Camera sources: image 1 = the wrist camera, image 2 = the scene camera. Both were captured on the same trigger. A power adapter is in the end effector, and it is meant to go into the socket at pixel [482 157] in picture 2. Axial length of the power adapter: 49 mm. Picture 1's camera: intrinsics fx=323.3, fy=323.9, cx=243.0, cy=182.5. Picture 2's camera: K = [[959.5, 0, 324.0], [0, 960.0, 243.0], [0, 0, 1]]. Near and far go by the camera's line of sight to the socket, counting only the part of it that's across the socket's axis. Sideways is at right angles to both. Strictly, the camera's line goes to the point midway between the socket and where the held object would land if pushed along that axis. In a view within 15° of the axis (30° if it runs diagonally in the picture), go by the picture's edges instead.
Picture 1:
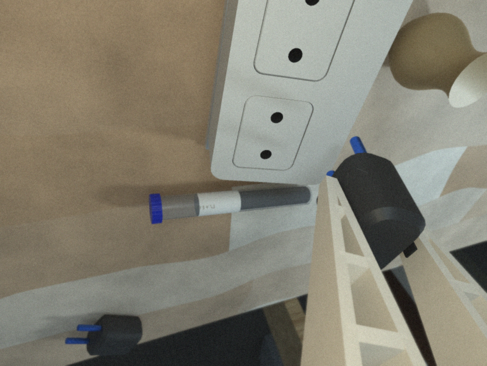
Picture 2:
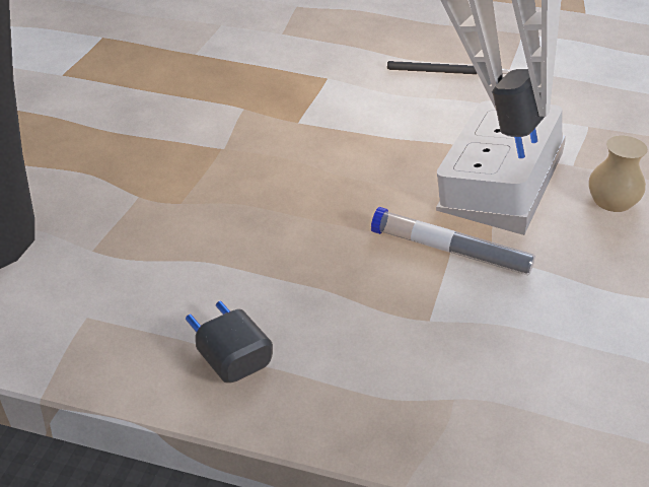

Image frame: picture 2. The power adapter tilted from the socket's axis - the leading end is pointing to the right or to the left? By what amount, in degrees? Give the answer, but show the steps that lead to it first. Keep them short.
Leading end at (528, 149)
30 mm back along its center line: (520, 106)
If it were straight, that would be at (526, 106)
The difference has a component of 6.4 px to the left
At about 1.69 px/mm, that's 6.4 / 1.69 = 3.8 mm
Its back end leans asin(3.8 / 30) = 7° that way, so its leading end points to the right
So: 7° right

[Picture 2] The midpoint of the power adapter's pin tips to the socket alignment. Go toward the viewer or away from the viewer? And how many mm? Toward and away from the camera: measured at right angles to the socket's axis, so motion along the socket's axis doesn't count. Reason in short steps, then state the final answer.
Picture 2: leading end at (528, 149), socket at (482, 157)
Picture 1: leading end at (342, 157), socket at (271, 136)
Let g be the gap along the axis, d the offset away from picture 2's camera, and s the offset to the right in picture 2
s ≈ 28.9 mm
In picture 2 it looks 2.6 mm out along the axis: 0.86 g + 0.51 d - 0.01 s = 2.6
In picture 1 it looks 18.6 mm out along the axis: 0.59 g - 0.78 d + 0.17 s = 18.6
Solving: g = 9.5 mm, d = -10.4 mm
So: 10.4 mm away

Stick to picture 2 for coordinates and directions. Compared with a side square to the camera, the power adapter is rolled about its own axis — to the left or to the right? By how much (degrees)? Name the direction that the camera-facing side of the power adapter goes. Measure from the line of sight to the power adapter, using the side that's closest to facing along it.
30° left

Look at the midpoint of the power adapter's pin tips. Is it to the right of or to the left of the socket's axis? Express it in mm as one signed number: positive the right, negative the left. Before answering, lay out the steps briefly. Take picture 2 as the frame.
Leading end at (528, 149), socket at (482, 157)
Gap along the axis ≈ 9.5 mm
Pushed straight in, it lands at (528, 162)
Its miss has a component of 46.5 px to the right
Scale that way ≈ 1.61 px/mm
Offset = 46.5 / 1.61 = 28.9 mm
So: 28.9

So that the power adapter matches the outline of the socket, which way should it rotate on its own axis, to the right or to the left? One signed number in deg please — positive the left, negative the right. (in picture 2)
-10

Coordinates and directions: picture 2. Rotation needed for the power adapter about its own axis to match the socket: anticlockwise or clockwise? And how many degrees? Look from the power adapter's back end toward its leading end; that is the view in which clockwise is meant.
10° anticlockwise

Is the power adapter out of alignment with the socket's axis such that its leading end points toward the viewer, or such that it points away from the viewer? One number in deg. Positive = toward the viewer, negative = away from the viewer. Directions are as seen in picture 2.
2

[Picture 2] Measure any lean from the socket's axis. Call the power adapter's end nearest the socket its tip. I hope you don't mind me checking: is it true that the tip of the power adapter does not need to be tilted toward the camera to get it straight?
Yes
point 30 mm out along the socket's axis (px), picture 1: (287, 183)
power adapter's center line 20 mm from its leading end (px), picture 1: (354, 188)
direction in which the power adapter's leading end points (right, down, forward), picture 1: [0.00, -0.65, 0.76]
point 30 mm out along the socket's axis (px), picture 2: (479, 116)
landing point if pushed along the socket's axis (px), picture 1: (334, 144)

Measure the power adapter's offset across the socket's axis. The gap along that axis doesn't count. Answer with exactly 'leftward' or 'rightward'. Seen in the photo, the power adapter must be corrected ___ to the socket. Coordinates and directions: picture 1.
leftward

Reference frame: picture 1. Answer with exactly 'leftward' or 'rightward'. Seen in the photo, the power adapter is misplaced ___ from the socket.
rightward
